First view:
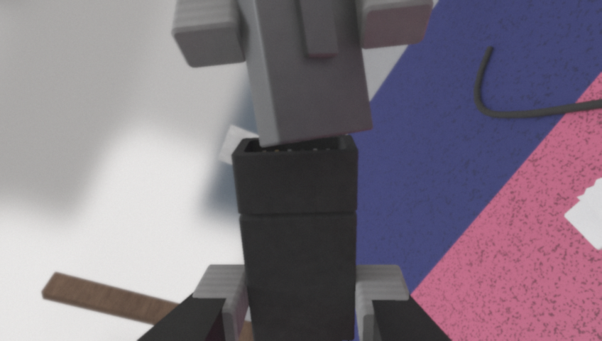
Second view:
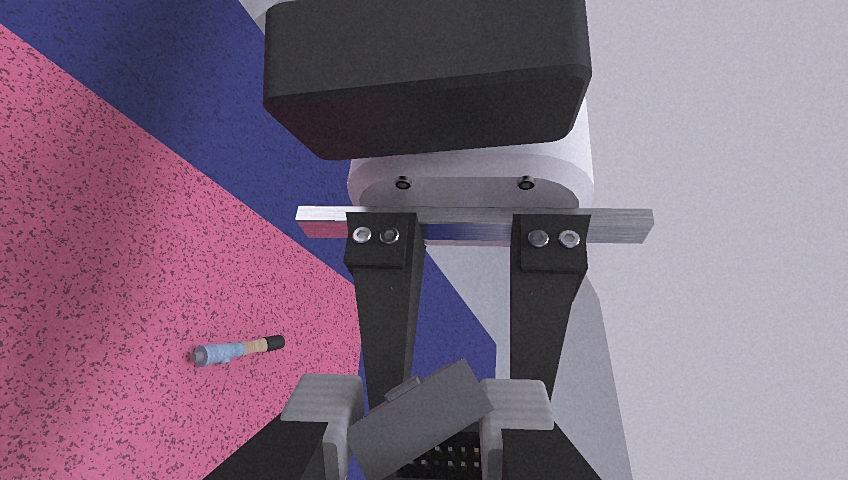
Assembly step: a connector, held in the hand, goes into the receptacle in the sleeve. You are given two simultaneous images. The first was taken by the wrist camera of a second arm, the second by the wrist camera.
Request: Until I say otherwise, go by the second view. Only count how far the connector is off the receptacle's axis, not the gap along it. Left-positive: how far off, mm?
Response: 3.8 mm
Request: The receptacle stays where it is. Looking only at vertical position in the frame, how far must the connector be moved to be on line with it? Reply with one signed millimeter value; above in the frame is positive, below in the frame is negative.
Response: -8.6 mm
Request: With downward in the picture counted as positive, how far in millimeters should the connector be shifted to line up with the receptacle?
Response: +8.6 mm
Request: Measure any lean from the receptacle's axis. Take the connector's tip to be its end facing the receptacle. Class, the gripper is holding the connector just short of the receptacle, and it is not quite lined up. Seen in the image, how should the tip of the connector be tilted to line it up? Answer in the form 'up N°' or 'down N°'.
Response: down 17°
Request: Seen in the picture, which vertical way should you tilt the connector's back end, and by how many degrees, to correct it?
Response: Up, 17°
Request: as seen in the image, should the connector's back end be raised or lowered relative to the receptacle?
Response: it should be raised.
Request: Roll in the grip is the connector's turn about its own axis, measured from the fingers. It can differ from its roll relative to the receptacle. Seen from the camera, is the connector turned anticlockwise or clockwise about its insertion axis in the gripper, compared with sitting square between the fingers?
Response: Anticlockwise
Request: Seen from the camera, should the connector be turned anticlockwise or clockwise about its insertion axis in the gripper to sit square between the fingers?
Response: Clockwise
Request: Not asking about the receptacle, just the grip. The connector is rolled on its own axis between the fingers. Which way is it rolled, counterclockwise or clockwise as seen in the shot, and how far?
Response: Counterclockwise, 31°
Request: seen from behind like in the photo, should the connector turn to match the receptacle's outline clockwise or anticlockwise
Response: clockwise
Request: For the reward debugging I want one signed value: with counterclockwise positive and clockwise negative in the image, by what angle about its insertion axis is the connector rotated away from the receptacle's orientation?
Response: 32°
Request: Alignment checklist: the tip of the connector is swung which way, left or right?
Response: left
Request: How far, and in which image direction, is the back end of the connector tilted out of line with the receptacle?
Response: 6° to the right
